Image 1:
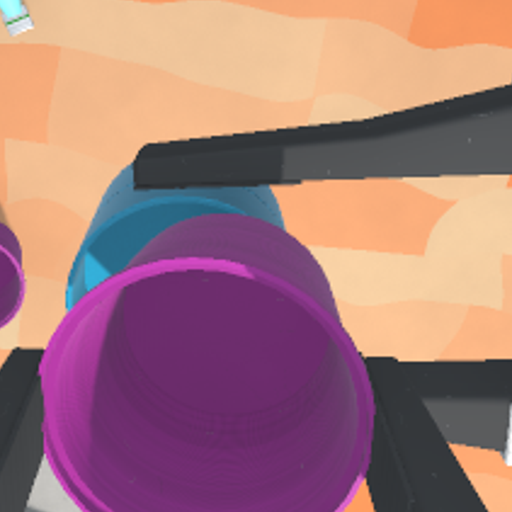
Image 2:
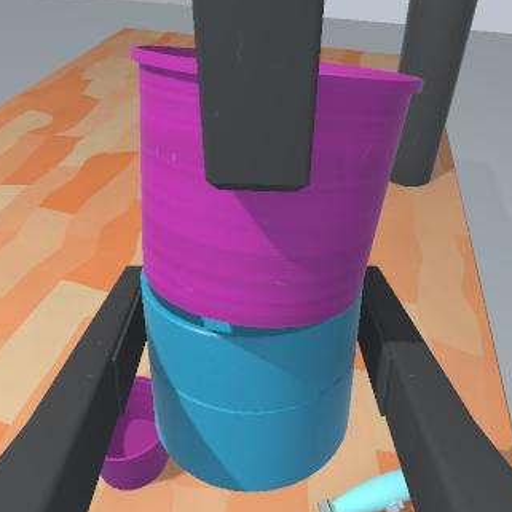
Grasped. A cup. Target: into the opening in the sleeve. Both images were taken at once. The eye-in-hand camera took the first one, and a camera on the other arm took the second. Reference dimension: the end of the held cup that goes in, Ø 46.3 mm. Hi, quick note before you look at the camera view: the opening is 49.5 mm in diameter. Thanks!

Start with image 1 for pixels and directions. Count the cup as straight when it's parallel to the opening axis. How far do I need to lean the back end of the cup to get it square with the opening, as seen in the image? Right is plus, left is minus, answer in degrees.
6°

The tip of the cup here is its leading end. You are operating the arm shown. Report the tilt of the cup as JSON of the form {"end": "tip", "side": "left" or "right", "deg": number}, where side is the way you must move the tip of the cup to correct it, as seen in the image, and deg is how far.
{"end": "tip", "side": "left", "deg": 6}

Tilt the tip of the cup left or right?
Left

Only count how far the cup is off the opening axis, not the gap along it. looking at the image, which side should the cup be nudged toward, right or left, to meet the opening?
left

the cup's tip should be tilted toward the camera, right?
yes

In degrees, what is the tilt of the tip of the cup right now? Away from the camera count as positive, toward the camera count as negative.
+6°

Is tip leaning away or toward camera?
away

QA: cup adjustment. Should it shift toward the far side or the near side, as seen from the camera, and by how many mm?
Far side, 1 mm

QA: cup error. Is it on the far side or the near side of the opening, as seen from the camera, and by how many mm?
Near side, 1 mm
